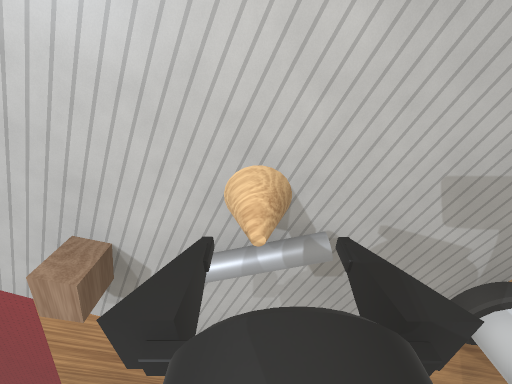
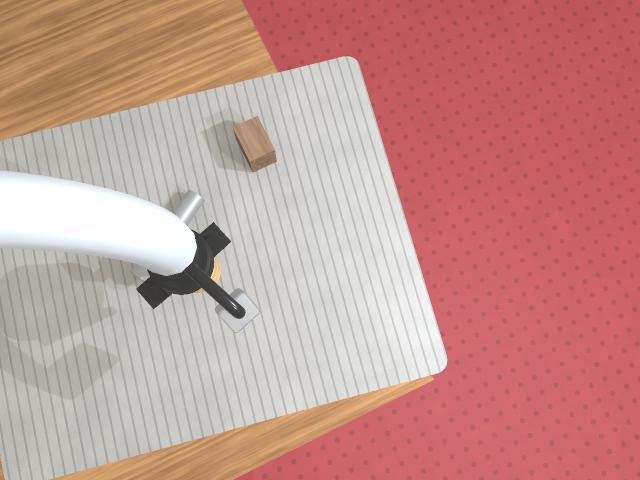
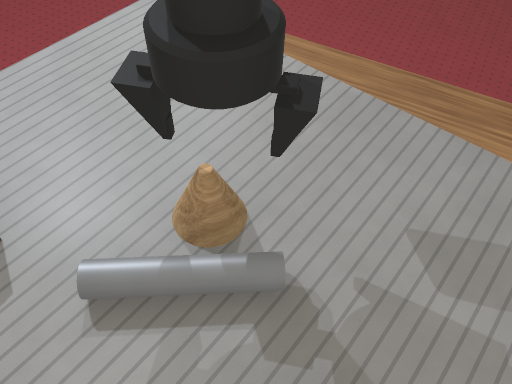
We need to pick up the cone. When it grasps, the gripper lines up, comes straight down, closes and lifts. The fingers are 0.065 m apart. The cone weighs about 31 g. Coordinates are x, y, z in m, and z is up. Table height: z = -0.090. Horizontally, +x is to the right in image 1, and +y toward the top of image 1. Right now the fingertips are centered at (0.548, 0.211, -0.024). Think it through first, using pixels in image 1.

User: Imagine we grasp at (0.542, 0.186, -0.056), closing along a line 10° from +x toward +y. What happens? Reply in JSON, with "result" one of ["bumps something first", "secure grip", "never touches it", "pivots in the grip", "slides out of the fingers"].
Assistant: Open fingertips: (217, 243) and (307, 231)
Their height above the table: 0.034 m
Way in: clear.
The fingers overlap it by 0.004 m from their tips.
They meet a corner or a slope.
That's too steep for friction to hold.
Answer: {"result": "slides out of the fingers"}
